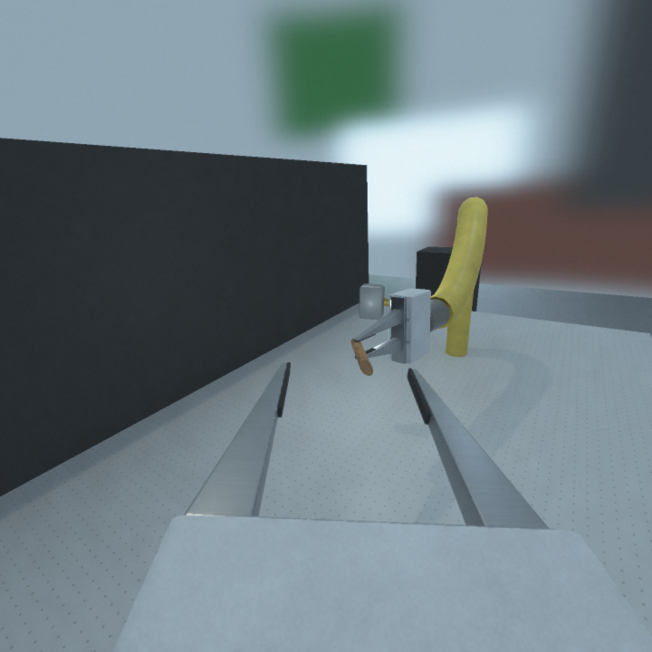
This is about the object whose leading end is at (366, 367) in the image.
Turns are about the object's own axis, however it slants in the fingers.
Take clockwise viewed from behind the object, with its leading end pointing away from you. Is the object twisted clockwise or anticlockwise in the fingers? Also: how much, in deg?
clockwise, 29°
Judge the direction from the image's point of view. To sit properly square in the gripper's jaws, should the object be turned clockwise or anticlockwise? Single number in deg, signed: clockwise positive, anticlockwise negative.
29
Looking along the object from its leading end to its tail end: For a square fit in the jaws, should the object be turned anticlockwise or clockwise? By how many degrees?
clockwise, 29°
